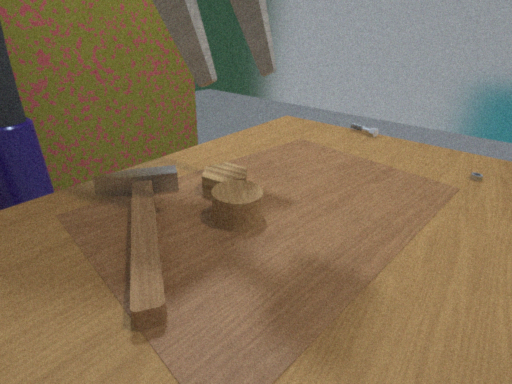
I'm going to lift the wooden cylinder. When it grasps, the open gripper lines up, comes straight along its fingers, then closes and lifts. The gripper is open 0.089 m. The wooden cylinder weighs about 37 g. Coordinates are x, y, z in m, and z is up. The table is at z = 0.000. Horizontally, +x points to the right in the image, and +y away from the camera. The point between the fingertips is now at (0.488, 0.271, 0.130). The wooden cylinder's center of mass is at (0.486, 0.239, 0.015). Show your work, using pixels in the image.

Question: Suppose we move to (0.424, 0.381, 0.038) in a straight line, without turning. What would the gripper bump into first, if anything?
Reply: Path of the gripper's tip: (242, 78) to (198, 137)
Height above the table: 0.130 m to 0.038 m
Nothing is in the way.
Answer: Nothing
